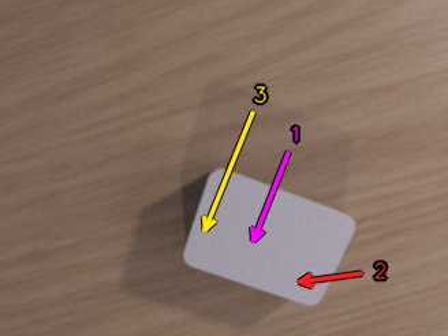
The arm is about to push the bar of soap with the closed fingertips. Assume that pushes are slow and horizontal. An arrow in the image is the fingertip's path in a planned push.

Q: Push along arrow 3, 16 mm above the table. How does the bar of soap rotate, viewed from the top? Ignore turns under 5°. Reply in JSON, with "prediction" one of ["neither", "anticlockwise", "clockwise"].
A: {"prediction": "anticlockwise"}
